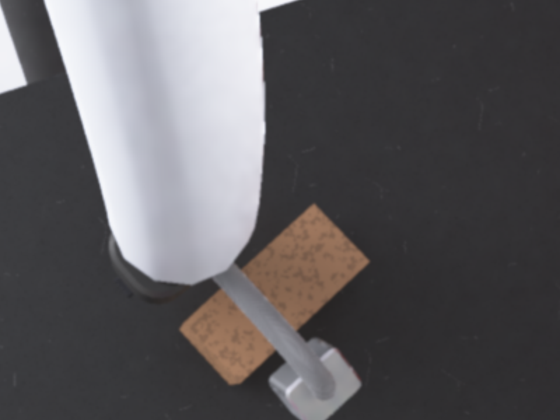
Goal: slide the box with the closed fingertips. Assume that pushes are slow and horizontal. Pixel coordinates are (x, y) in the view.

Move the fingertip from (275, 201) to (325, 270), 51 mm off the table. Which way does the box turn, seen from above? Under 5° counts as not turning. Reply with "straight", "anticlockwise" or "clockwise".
clockwise
